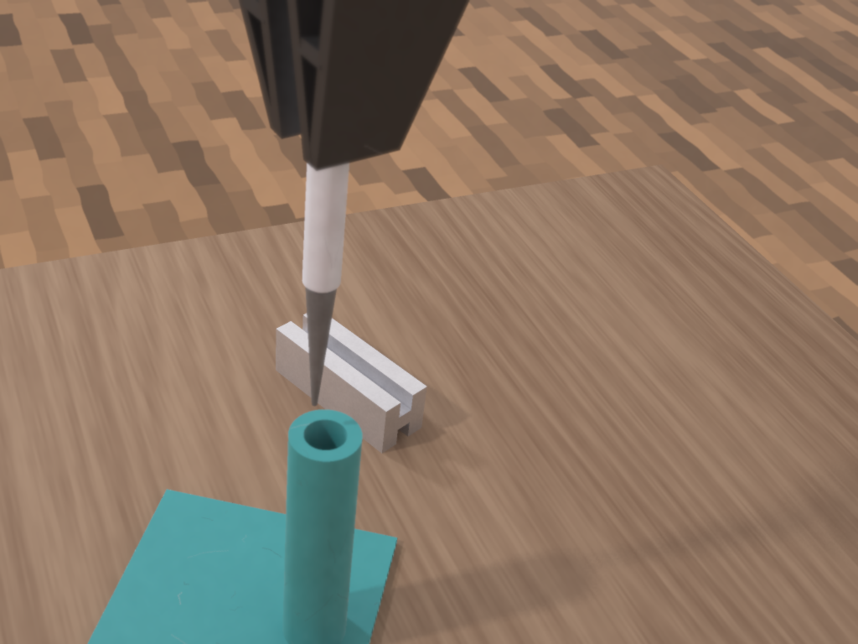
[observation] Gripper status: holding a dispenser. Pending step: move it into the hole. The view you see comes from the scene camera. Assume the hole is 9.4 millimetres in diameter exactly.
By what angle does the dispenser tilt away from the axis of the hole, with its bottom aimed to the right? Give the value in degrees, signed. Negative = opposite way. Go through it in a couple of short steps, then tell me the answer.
Bottom at (314, 404)
50 mm back along its center line: (325, 208)
If it were straight, that would be at (324, 203)
The difference has a component of 1.8 px to the right
At about 5.49 px/mm, that's 1.8 / 5.49 = 0.3 mm
Its tail end leans asin(0.3 / 50) = 0° that way
=> 0
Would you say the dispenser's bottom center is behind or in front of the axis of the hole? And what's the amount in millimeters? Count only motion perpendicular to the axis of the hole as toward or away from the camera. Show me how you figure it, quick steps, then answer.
Bottom at (314, 404), hole at (325, 434)
Gap along the axis ≈ 7.2 mm
Pushed straight in, it lands at (313, 428)
Its miss has a component of 5.6 px away from the viewer
Scale that way ≈ 3.26 px/mm
Offset = 5.6 / 3.26 = 1.7 mm
=> behind, 1.7 mm
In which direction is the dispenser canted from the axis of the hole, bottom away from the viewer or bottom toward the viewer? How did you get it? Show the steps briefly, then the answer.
Bottom at (314, 404)
50 mm back along its center line: (325, 208)
If it were straight, that would be at (324, 203)
The difference has a component of 5.0 px toward the viewer
At about 2.96 px/mm, that's 5.0 / 2.96 = 1.7 mm
Its tail end leans asin(1.7 / 50) = 2° that way, so its bottom points away from the viewer
=> away
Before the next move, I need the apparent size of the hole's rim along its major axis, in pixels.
44 px
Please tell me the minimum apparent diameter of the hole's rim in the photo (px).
30 px
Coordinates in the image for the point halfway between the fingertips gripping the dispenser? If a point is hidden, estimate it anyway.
(334, 139)
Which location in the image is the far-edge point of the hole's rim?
(326, 419)
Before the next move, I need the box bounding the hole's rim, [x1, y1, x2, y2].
[303, 419, 347, 450]
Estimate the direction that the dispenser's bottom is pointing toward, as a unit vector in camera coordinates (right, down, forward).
[-0.11, 0.76, 0.64]
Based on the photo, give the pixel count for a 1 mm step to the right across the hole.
4.7
